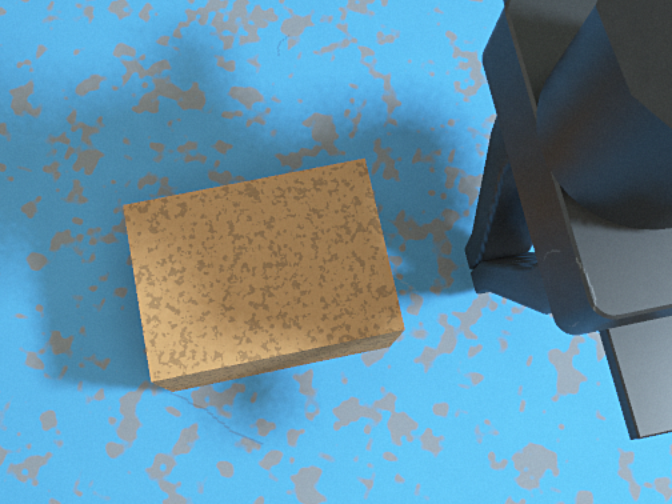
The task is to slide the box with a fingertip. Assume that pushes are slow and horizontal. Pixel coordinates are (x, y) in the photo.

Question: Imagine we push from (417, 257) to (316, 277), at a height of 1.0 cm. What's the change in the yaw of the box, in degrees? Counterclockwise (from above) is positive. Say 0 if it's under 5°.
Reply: 0

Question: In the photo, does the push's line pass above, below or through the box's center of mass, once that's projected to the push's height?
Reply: Through it

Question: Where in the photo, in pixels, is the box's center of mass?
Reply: (264, 280)

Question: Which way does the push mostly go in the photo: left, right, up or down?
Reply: left
